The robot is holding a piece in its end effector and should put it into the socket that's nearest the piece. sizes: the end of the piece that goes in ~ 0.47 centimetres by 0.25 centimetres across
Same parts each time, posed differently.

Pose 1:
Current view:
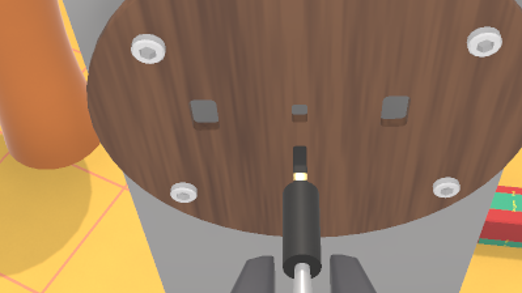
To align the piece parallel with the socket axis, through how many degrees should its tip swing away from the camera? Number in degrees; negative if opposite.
+2.5
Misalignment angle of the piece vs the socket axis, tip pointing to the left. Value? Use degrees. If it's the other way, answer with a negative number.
0.0
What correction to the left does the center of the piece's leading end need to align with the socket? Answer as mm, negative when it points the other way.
-0.1
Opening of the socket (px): [299, 113]

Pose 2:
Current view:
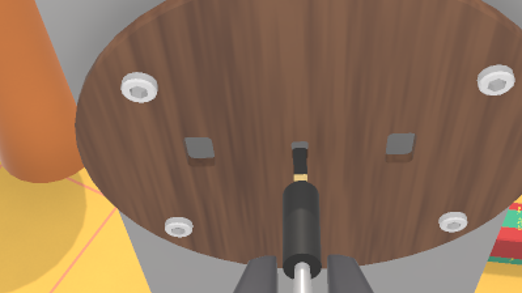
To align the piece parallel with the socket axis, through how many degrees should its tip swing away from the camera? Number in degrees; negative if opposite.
0.0
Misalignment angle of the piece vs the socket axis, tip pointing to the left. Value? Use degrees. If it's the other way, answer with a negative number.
0.0
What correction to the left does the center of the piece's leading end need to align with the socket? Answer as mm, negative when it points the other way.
0.0
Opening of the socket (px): [299, 150]
